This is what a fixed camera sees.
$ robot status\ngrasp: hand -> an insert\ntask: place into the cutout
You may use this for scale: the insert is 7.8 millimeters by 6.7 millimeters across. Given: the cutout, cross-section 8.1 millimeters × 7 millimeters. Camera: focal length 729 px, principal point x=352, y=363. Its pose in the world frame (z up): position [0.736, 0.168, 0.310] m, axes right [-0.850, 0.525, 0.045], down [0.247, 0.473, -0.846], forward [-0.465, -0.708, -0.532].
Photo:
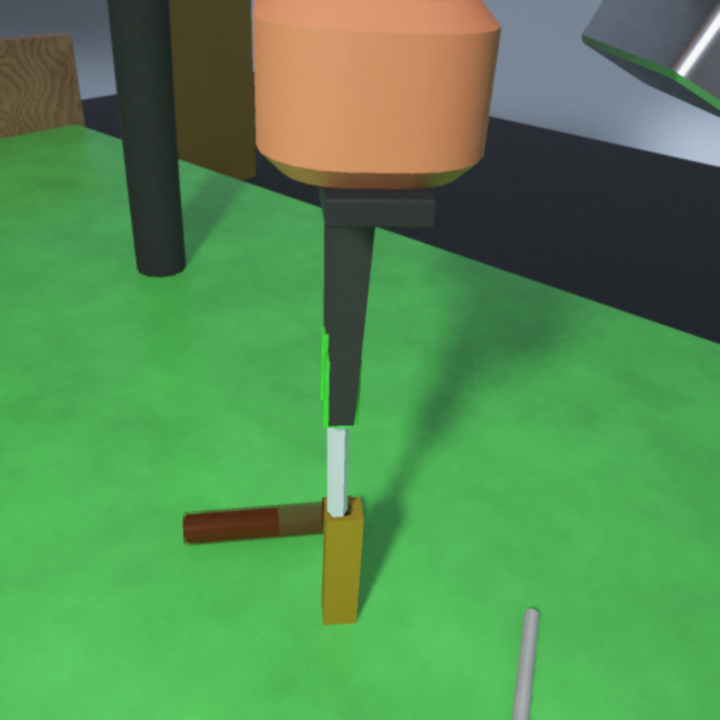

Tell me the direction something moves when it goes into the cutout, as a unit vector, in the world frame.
[0.00, 0.00, -1.00]

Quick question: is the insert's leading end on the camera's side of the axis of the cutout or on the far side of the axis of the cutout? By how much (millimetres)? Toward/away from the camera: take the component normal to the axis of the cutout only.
Camera's side, 3.5 mm

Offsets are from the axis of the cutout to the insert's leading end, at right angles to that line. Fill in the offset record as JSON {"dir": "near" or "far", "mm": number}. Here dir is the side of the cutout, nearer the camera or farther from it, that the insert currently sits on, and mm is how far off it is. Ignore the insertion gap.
{"dir": "near", "mm": 3.5}

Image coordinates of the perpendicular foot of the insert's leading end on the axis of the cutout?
x=344, y=504

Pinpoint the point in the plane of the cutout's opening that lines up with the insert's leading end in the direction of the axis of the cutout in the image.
x=337, y=514

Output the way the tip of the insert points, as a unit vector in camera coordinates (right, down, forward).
[-0.02, 0.79, 0.61]

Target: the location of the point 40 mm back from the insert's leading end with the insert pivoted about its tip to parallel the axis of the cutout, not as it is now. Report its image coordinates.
x=341, y=428

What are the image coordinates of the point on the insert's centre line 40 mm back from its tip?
x=338, y=435

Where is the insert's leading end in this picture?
x=337, y=510

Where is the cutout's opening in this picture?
x=343, y=508

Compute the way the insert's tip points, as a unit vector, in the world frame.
[-0.07, -0.07, -0.99]

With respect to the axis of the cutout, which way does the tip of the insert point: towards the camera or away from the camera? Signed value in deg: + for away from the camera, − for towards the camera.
6

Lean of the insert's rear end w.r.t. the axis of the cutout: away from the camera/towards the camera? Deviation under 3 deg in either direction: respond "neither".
Towards

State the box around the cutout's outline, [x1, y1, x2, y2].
[334, 502, 353, 515]

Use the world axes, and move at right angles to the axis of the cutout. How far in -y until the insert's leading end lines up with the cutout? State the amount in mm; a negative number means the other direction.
1.6
